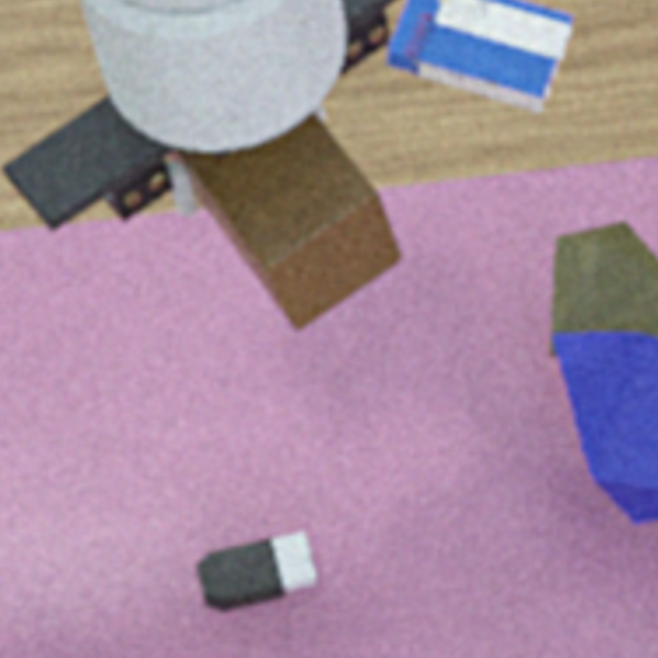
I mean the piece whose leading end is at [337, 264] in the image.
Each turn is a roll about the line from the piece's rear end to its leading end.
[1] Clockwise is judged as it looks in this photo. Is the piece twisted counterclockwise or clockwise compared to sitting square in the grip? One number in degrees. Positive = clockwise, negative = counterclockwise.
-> -7
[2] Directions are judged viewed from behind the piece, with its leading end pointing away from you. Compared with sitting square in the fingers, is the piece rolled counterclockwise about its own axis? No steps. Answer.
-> No
